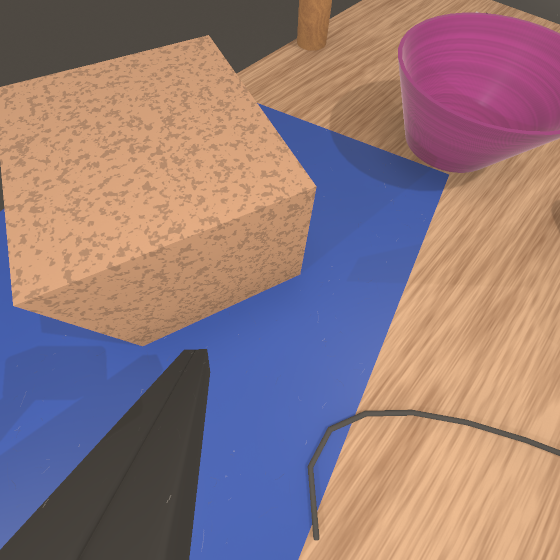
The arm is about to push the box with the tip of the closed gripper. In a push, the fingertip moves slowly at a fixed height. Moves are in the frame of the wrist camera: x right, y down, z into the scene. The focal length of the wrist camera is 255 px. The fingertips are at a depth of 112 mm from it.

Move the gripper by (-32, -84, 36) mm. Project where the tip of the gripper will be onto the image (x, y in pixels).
(162, 194)

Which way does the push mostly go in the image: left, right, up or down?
up

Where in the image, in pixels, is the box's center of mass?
(174, 198)

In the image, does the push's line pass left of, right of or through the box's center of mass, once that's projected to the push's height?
Through it

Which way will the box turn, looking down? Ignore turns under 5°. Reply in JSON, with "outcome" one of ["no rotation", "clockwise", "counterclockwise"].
{"outcome": "no rotation"}
